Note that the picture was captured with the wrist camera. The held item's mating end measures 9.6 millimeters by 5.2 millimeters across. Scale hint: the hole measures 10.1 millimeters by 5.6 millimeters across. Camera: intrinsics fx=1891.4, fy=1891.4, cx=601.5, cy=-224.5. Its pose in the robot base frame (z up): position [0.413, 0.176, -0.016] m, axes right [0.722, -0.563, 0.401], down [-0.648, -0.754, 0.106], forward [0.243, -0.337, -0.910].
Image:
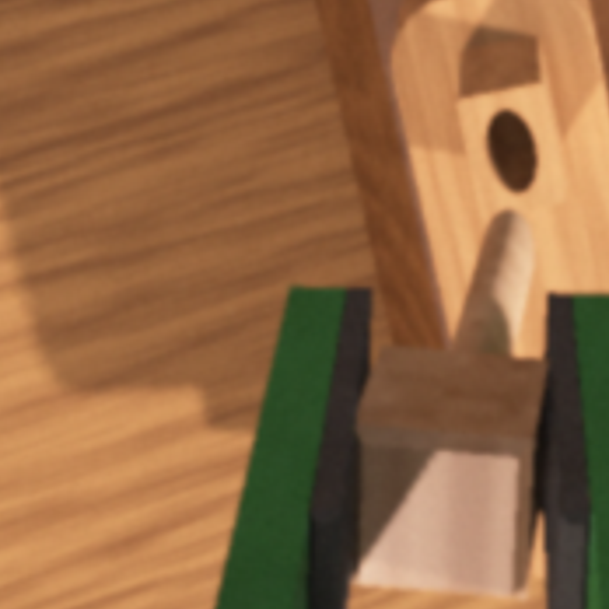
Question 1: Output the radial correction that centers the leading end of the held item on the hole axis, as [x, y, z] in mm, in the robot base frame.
[0.4, -0.5, 0.2]
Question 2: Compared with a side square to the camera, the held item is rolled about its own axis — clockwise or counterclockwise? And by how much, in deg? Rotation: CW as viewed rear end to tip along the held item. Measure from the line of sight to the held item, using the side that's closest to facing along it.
Counterclockwise, 11°
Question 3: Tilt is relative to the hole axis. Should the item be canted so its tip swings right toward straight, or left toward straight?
Left
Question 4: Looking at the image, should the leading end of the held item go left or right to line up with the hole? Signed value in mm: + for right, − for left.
0.6
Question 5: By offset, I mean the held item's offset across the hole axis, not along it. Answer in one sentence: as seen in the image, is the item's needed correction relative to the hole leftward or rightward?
Its needed correction is rightward.
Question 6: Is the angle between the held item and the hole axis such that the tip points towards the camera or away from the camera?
Towards
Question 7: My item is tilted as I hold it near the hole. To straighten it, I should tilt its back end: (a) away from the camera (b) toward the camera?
b
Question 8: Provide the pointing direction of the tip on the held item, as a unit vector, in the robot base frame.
[0.43, -0.21, -0.88]
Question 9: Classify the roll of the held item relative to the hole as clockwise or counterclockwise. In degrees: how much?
Clockwise, 13°
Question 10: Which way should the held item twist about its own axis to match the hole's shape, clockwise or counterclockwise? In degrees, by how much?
Counterclockwise, 13°
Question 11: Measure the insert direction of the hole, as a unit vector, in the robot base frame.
[0.32, -0.16, -0.93]
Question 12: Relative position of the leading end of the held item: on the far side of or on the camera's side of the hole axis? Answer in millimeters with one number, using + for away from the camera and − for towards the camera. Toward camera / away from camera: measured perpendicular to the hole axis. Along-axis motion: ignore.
-0.1
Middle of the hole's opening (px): [511, 151]
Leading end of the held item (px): [507, 254]
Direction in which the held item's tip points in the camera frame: [0.07, -0.22, 0.97]
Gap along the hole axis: 26.2 mm
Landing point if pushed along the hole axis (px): [505, 150]
